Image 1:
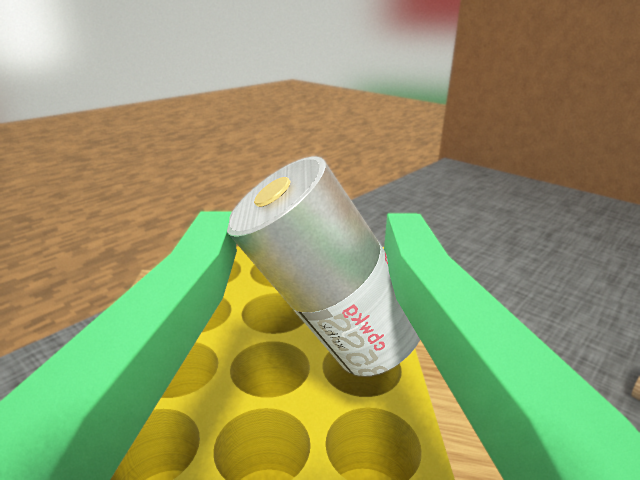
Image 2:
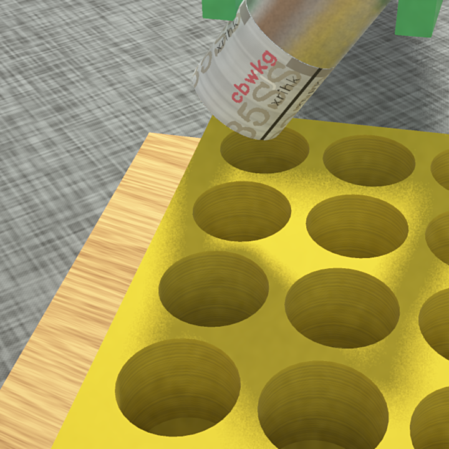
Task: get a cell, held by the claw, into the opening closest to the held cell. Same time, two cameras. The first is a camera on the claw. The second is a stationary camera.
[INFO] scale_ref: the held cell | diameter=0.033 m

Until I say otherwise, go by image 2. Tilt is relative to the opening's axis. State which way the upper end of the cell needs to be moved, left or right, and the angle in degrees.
Left, 33 degrees
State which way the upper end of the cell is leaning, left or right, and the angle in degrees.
Right, 33 degrees
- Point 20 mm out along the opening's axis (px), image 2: x=241, y=163
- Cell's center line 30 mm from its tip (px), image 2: x=292, y=29
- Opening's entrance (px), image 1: x=373, y=444
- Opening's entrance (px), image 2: x=241, y=210
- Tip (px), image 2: x=237, y=101
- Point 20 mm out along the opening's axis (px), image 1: x=377, y=405
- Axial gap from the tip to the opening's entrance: 47.1 mm
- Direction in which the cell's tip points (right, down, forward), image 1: [0.53, 0.72, 0.45]
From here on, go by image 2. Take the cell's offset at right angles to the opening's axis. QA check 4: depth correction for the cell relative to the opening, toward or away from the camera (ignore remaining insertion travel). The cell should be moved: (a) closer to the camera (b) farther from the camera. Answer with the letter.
b
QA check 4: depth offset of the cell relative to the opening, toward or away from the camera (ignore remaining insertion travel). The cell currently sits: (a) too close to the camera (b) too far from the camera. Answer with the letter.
a
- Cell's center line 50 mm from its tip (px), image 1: x=295, y=223
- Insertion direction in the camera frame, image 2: [0.03, 0.78, 0.63]
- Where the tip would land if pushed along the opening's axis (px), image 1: x=370, y=432
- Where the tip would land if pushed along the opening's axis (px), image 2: x=239, y=219
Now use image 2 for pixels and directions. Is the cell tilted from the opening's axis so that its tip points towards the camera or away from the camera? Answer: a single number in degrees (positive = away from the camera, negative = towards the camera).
5
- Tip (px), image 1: x=380, y=333
